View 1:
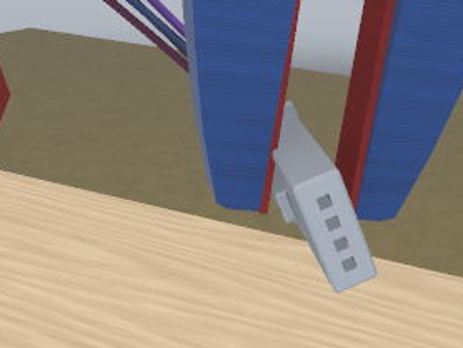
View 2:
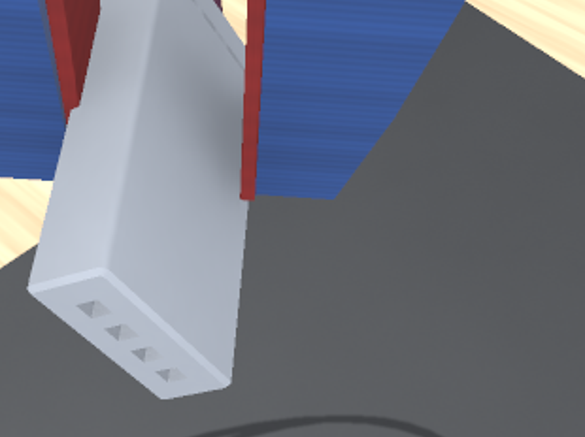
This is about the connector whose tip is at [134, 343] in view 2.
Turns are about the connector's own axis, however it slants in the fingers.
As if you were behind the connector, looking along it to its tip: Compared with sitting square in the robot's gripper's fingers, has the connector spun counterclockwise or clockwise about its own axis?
clockwise
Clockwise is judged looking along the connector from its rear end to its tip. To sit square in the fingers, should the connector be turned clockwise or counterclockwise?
counterclockwise
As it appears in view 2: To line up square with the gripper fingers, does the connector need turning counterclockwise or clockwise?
clockwise
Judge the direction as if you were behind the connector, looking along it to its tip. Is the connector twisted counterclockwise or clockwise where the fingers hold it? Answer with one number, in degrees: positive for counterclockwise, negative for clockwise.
-30
